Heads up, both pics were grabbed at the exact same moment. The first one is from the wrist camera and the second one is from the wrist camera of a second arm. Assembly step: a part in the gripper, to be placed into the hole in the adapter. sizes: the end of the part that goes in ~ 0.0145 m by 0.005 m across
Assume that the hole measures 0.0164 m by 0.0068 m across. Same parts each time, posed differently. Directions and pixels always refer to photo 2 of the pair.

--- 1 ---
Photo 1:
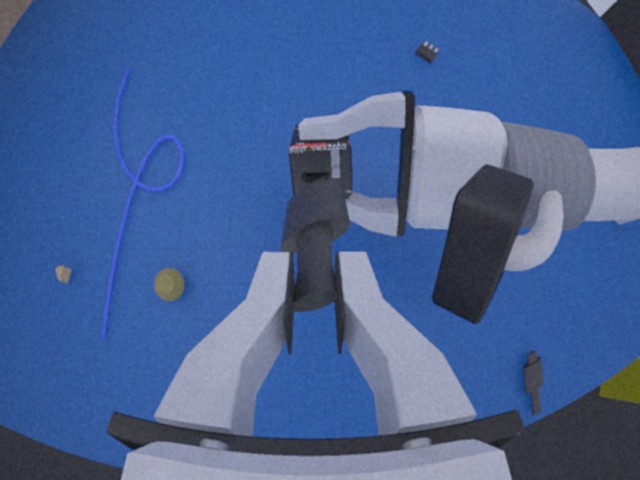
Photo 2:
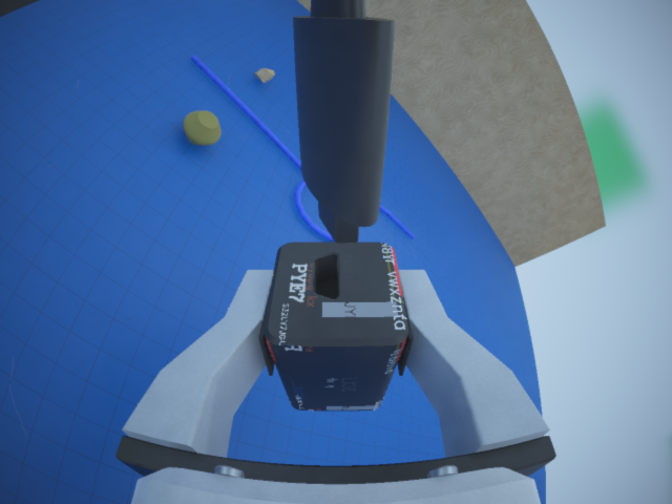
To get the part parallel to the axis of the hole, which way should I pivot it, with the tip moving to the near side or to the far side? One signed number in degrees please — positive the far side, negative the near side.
0.0

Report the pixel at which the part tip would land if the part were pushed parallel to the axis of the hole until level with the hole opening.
(336, 272)

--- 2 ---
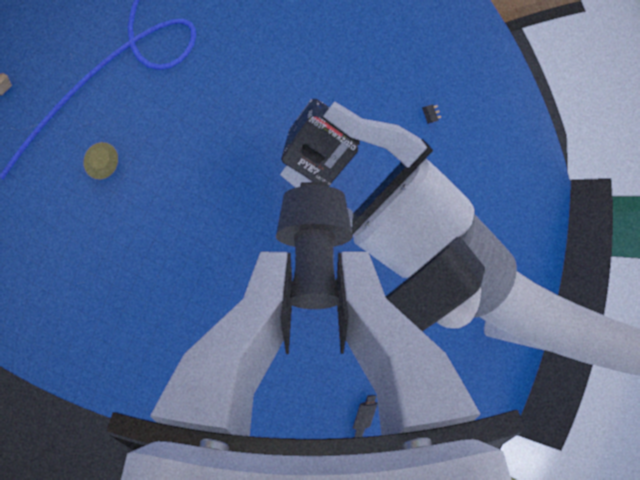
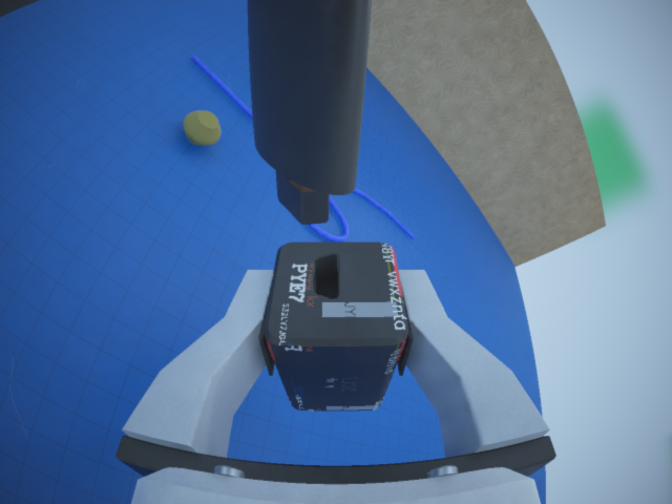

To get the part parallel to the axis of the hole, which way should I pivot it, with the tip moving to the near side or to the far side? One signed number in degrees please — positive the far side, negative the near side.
1.1

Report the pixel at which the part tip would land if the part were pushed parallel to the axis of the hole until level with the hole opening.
(307, 288)

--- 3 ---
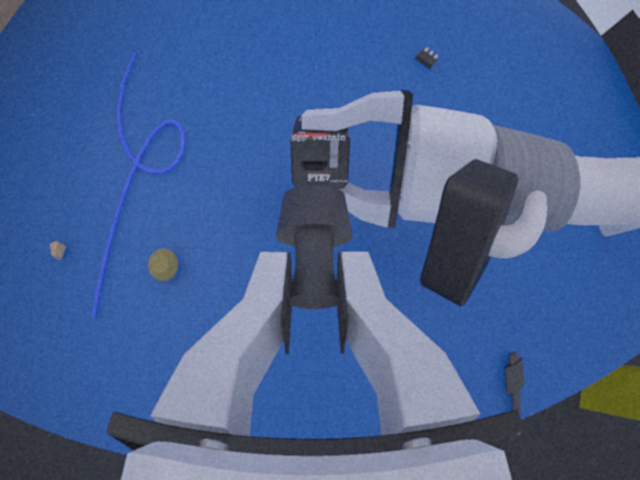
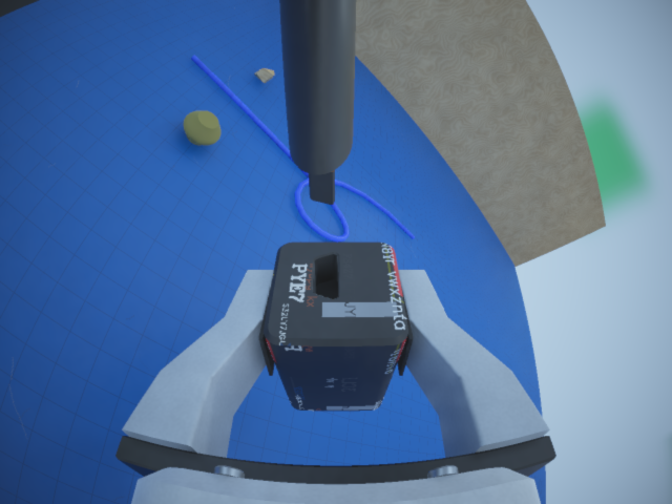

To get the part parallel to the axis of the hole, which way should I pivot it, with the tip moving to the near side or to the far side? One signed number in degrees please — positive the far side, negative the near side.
0.0

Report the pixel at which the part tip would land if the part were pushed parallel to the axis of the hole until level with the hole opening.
(325, 274)

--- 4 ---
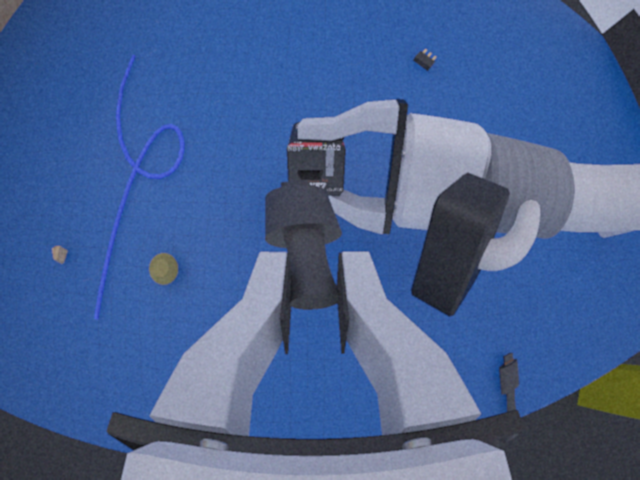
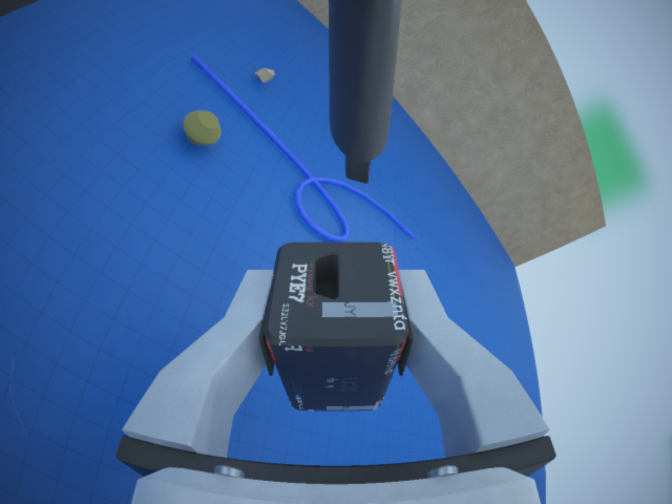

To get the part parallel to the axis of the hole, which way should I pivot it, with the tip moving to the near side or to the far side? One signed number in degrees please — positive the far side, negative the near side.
-7.7

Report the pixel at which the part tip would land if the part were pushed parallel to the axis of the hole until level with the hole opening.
(351, 253)
